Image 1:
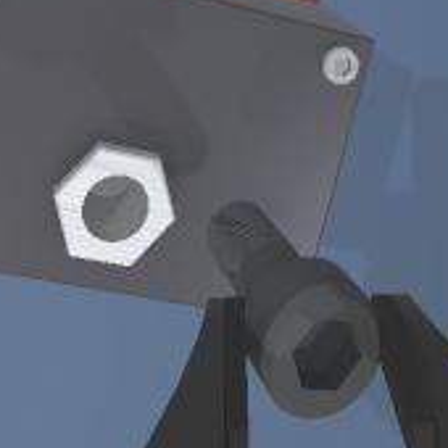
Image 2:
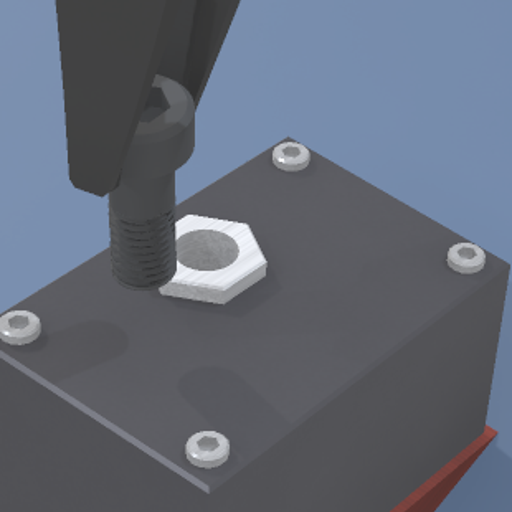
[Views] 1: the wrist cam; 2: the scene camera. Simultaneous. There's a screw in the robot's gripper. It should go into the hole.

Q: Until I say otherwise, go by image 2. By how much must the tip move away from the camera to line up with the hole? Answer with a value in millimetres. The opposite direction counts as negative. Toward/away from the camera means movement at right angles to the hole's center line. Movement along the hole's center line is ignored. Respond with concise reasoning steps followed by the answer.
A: Image 2: tip at (143, 269), hole at (205, 250)
Image 1: tip at (236, 231), hole at (115, 208)
Let g be the gap along the axis, d the offset away from image 2's camera, and s the offset to the right in image 2
s ≈ -9.3 mm
In image 2 it looks -3.4 mm out along the axis: 0.77 g + 0.64 d + 0.01 s = -3.4
In image 1 it looks 17.2 mm across the axis (right is positive): -0.96 d - 0.29 s = 17.2
Solving: g = 8.3 mm, d = -15.1 mm
Final answer: 15.1

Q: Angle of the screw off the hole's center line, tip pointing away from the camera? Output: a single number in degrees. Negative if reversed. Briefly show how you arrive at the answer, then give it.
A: Tip at (143, 269)
30 mm back along its center line: (140, 126)
If it were straight, that would be at (150, 114)
The difference has a component of 11.7 px toward the camera
At about 4.1 px/mm, that's 11.7 / 4.1 = 2.9 mm
Its rear end leans asin(2.9 / 30) = 6° that way, so its tip points away from the camera
Final answer: 6

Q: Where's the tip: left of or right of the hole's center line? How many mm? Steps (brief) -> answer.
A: Tip at (143, 269), hole at (205, 250)
Gap along the axis ≈ 8.4 mm
Pushed straight in, it lands at (142, 310)
Its miss has a component of 60.5 px left
Scale that way ≈ 6.48 px/mm
Offset = 60.5 / 6.48 = 9.3 mm
Final answer: left, 9.3 mm

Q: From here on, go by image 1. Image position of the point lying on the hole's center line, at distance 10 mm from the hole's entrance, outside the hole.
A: (120, 235)

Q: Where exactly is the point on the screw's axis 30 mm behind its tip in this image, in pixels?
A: (311, 334)

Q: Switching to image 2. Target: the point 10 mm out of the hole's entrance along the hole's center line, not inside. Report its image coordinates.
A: (208, 202)

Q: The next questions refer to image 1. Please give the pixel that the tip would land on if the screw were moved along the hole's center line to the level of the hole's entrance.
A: (225, 209)
